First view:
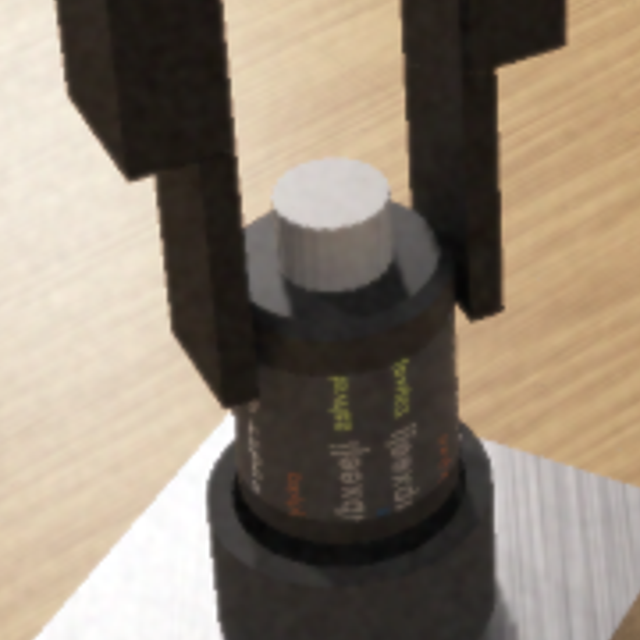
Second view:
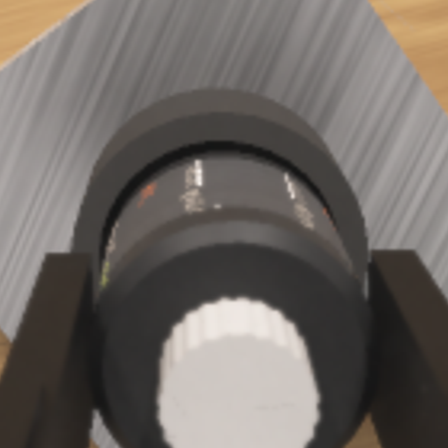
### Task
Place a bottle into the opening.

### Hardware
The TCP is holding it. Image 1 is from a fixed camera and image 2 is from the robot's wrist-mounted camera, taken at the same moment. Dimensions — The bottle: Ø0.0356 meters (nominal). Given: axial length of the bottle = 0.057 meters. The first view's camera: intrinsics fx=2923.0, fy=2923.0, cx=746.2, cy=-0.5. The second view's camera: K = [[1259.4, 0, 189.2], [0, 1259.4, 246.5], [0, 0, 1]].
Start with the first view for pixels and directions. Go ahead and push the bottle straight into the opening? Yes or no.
Yes. It's lined up and straight, so slide it straight in.
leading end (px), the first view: (350, 475)
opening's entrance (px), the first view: (349, 484)
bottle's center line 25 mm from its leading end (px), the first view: (342, 356)
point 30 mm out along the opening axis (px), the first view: (339, 341)
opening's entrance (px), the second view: (219, 259)
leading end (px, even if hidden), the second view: (222, 262)
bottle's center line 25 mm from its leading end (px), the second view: (228, 314)
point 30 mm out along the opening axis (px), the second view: (226, 323)
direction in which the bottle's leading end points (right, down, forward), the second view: [-0.01, -0.27, 0.96]
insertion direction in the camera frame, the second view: [-0.01, -0.27, 0.96]
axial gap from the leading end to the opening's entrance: 1.9 mm
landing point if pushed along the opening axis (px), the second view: (222, 258)
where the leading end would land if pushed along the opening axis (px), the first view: (351, 483)

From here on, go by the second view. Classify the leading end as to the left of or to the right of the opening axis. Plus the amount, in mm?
right, 0.4 mm
